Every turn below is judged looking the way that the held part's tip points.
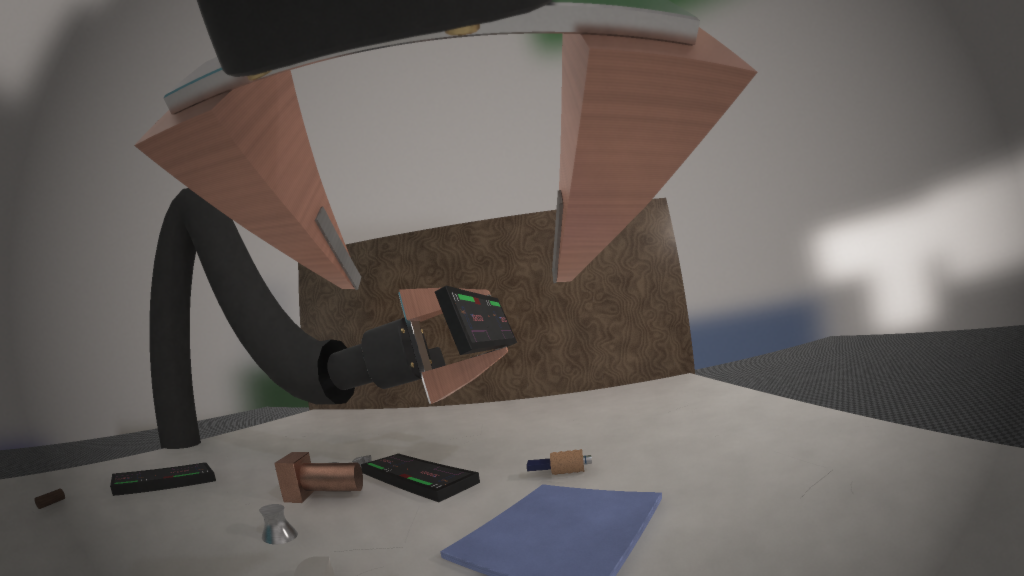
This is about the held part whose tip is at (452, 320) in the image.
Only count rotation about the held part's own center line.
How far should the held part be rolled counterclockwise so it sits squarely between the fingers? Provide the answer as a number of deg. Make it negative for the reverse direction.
7
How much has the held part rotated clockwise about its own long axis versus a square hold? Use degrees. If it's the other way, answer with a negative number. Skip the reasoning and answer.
7
